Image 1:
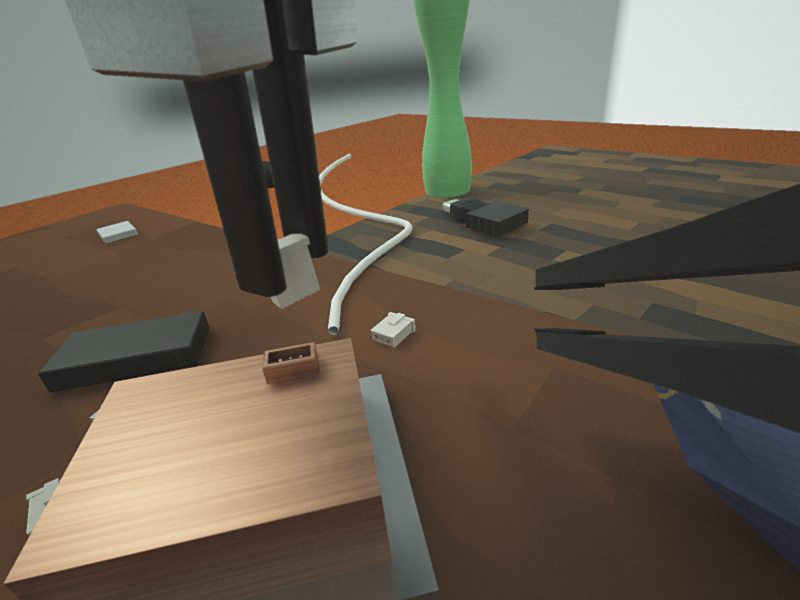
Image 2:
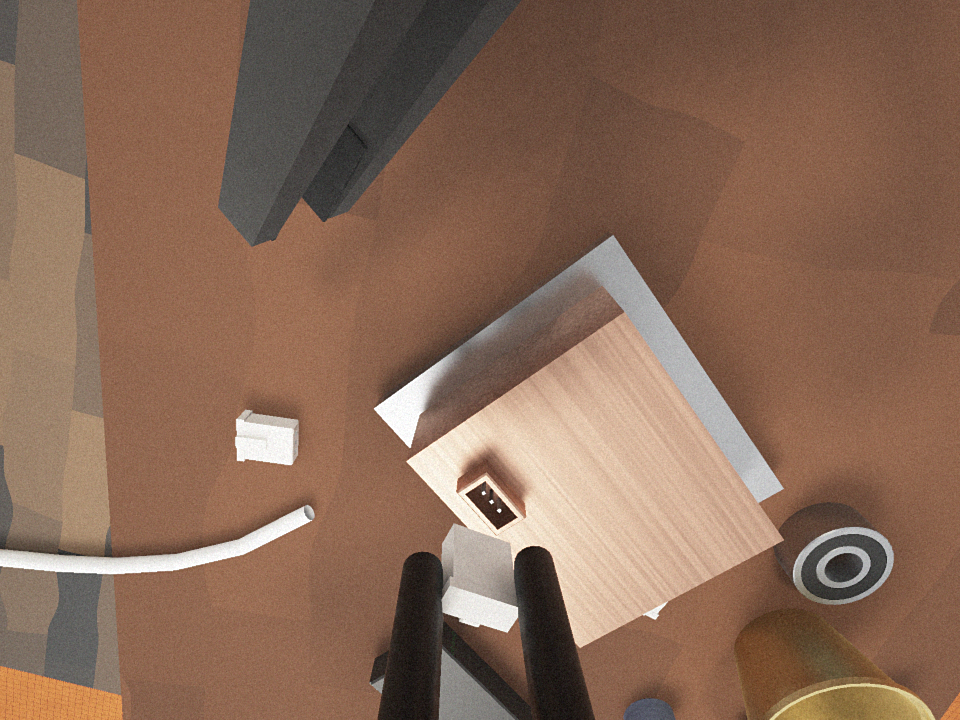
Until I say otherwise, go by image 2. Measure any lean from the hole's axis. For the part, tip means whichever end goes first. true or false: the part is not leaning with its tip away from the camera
true
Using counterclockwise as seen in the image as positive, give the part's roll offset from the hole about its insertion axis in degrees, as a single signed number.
27
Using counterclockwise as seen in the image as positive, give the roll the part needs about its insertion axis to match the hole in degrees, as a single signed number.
-27
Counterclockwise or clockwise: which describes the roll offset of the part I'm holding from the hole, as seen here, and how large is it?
Counterclockwise, 27°.
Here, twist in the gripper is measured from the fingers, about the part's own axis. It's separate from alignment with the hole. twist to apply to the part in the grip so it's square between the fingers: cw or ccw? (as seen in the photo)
ccw
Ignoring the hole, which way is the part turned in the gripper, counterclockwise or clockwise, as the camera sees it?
It's turned clockwise in the gripper.
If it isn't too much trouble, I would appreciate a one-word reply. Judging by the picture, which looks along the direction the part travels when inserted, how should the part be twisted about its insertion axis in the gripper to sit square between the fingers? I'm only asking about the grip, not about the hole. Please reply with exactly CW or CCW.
CCW
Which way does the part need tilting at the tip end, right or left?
Right
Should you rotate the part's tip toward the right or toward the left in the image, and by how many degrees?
Toward the right, 3°
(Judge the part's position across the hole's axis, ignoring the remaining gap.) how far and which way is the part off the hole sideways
3.1 mm left
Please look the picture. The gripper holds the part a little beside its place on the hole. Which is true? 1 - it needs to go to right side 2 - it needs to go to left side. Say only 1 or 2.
1
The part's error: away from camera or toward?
Toward the camera.
